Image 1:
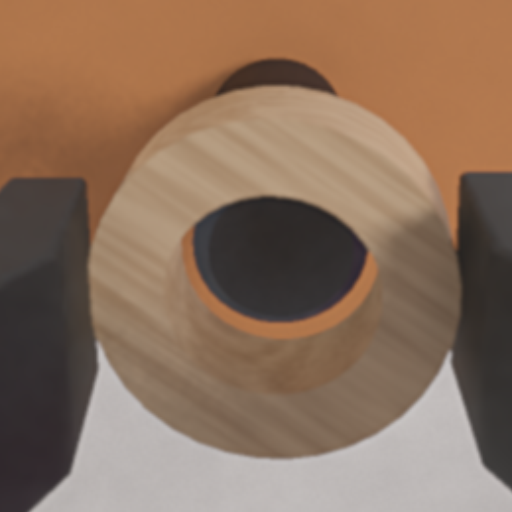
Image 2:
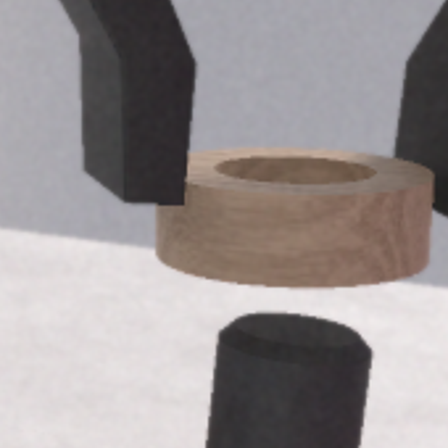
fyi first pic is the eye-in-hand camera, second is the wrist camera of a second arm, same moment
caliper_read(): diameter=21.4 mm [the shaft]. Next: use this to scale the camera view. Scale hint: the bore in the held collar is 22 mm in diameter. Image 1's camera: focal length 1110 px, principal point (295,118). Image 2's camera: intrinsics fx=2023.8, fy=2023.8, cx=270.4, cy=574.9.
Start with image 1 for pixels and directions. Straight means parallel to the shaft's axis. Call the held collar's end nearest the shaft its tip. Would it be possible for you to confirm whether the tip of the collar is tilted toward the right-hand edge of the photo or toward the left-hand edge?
It is tilted toward the right-hand edge.
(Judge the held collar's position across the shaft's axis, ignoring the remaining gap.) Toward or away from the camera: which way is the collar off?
Toward the camera
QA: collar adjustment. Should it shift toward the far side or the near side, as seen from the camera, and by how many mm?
Far side, 4.6 mm
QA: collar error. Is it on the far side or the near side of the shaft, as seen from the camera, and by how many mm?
Near side, 4.6 mm
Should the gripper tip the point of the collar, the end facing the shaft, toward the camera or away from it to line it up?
Toward the camera
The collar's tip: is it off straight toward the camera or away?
Away, by 2°.
